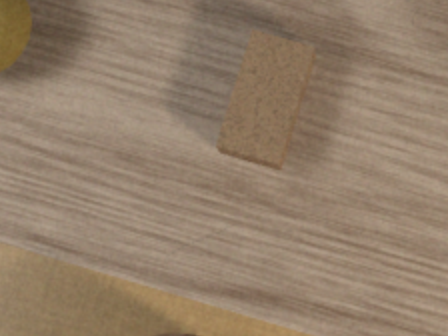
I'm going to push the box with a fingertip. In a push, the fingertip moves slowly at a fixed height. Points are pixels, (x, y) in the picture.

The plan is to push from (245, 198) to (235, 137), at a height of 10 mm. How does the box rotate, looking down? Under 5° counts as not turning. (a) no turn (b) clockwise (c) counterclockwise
b
